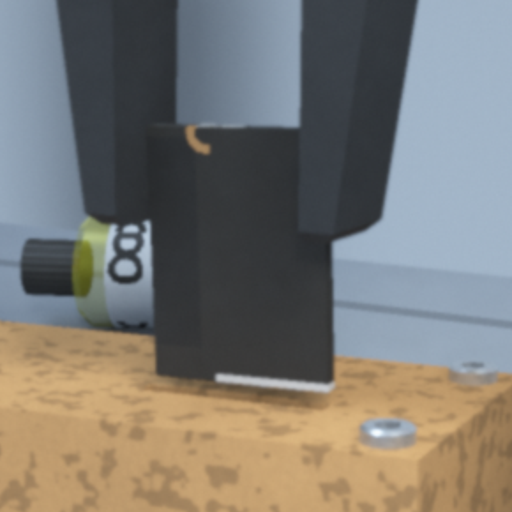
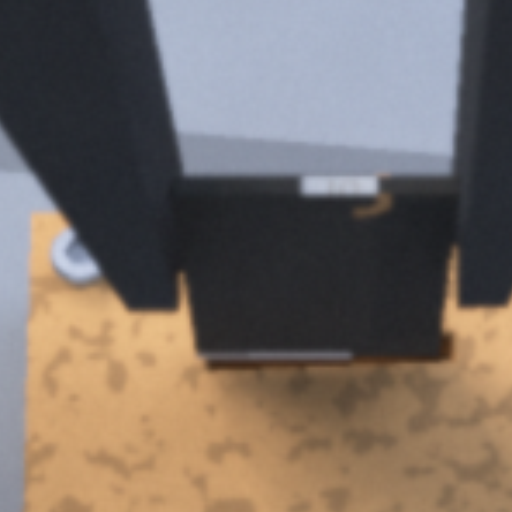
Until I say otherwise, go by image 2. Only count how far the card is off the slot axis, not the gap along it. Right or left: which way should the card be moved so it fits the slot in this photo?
right
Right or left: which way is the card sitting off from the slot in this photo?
left
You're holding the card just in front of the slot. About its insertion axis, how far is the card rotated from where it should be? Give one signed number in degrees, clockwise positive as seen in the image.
+2°
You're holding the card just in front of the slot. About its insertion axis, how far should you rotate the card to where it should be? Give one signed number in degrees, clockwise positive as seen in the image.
-2°
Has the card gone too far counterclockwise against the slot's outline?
No
